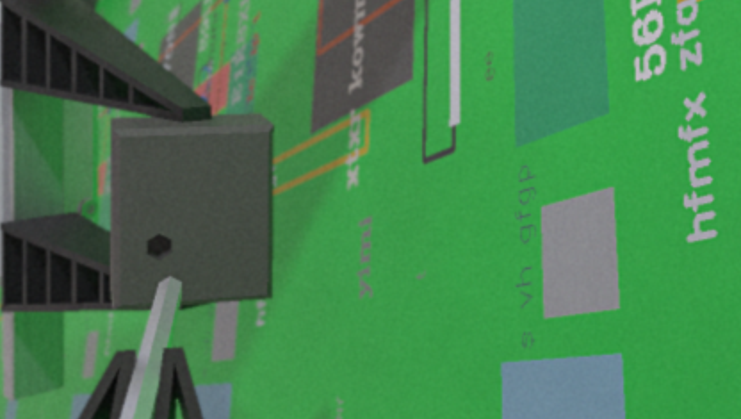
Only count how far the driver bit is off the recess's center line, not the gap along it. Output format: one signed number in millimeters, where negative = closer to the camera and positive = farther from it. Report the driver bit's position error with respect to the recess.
3
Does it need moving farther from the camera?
No.
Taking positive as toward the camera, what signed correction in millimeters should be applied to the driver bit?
+3 mm
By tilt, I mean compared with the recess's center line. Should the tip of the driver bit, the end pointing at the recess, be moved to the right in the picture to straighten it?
No
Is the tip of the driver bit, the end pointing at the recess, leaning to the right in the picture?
Yes
